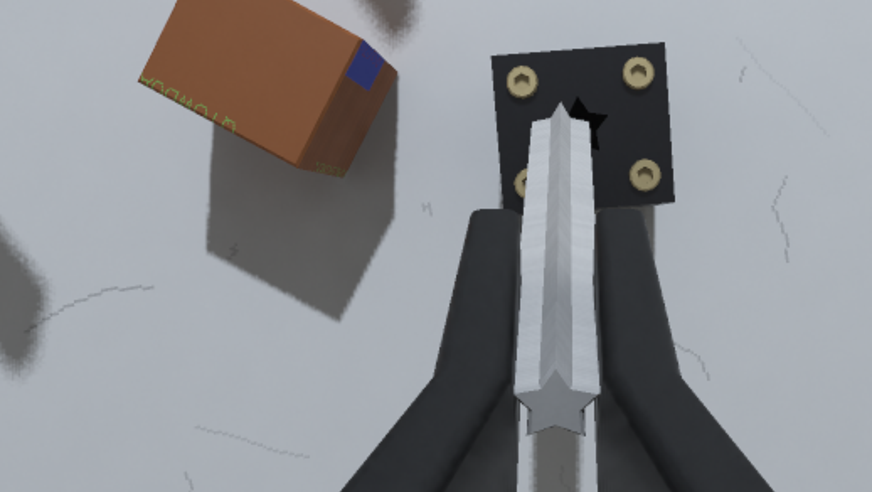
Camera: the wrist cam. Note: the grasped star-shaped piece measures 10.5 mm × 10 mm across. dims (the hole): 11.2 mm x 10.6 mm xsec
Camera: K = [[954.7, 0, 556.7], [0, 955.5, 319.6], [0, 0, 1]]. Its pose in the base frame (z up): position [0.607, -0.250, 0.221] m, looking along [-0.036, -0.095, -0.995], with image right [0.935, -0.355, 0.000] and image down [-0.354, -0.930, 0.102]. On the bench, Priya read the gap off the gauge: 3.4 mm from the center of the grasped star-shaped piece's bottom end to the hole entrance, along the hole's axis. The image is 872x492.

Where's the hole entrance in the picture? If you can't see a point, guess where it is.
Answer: (579, 127)

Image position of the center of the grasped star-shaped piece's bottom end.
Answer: (560, 130)

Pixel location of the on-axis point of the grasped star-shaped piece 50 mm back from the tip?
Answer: (558, 250)

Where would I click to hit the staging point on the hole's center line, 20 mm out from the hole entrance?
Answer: (582, 115)

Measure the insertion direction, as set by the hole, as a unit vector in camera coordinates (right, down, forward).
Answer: [0.00, -0.10, 0.99]

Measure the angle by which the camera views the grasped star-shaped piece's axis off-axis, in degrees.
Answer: 19 degrees

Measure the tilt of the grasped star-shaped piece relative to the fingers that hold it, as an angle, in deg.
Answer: 12 degrees

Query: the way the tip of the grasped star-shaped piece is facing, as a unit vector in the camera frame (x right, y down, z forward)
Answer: [0.01, -0.51, 0.86]

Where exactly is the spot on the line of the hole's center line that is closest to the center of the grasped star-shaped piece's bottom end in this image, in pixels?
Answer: (580, 125)

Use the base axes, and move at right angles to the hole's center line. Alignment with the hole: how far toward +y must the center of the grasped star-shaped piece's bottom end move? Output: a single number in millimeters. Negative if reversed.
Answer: 0

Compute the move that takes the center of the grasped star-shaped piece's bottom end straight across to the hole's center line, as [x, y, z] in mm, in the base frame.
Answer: [3.7, -0.5, 0.0]

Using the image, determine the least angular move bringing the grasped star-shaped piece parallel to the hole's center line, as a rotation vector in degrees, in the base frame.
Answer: [-23, 9, 0]

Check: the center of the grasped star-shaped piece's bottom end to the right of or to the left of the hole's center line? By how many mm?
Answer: Left, 4 mm

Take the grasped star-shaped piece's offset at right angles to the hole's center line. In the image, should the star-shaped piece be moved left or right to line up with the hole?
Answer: Right

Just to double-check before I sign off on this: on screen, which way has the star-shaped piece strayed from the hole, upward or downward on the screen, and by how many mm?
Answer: Downward, 1 mm

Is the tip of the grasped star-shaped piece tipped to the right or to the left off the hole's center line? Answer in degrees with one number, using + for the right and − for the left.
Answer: 1

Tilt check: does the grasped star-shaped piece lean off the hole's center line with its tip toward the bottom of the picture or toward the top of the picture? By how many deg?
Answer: Up, 25 degrees

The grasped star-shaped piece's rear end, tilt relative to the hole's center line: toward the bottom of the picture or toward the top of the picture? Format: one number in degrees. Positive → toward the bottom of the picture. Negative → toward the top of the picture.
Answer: 25
